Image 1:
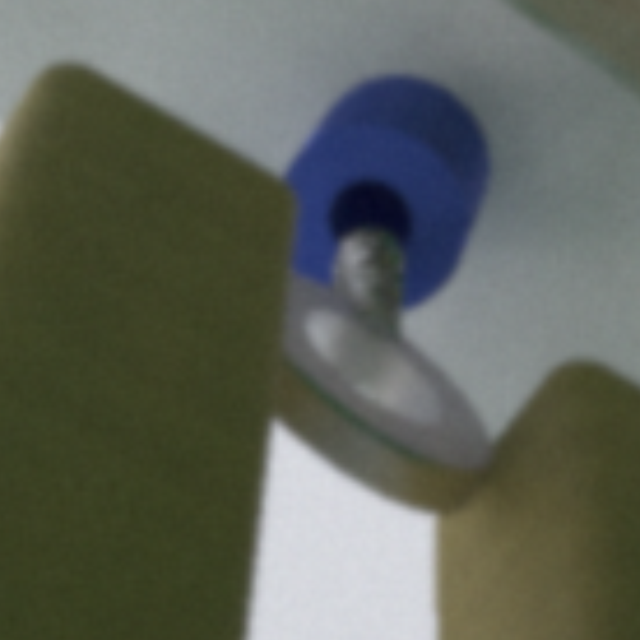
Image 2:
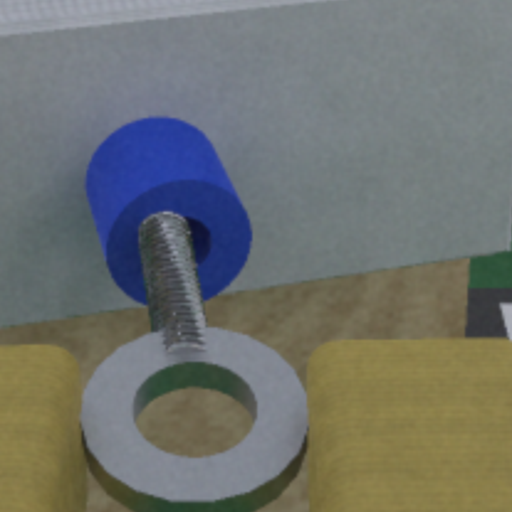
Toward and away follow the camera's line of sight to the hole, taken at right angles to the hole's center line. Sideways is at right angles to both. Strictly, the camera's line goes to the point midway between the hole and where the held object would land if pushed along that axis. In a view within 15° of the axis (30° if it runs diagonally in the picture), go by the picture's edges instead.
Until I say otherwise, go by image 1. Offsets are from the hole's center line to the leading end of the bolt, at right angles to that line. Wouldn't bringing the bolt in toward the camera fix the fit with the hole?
Yes

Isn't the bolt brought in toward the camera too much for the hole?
No

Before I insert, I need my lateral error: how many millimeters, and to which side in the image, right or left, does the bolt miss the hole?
1 mm, right

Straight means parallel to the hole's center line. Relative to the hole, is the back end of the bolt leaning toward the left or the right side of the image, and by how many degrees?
Toward the right side, 6 degrees

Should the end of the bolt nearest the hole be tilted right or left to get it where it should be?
right

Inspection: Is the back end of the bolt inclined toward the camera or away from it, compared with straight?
The back end is inclined 7° toward the camera.

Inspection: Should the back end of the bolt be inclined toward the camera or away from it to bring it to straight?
The back end should be inclined 7° away from the camera.

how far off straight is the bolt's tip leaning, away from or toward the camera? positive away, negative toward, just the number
+7°
